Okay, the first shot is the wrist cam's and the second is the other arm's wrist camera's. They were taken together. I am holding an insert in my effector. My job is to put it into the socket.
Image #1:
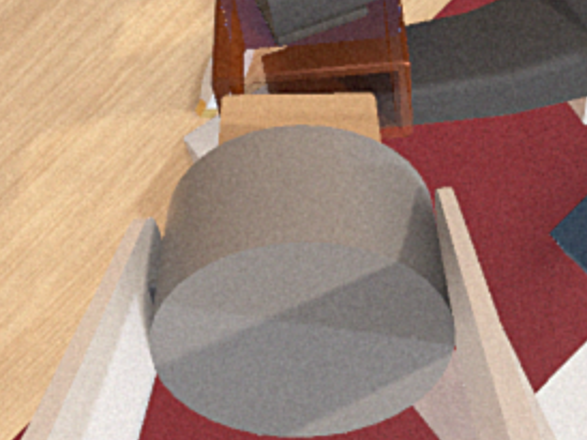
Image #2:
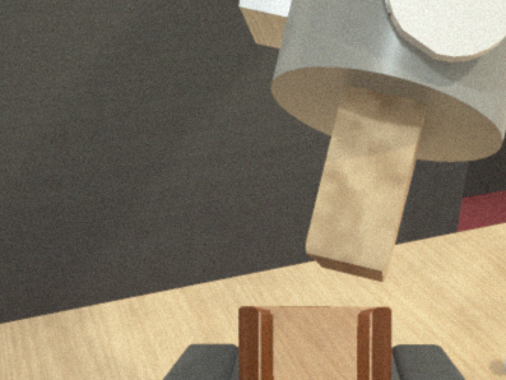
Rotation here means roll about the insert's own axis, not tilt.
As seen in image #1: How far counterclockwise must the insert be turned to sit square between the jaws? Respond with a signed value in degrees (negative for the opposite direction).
+6
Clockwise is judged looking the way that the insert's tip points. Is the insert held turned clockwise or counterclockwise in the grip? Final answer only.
clockwise
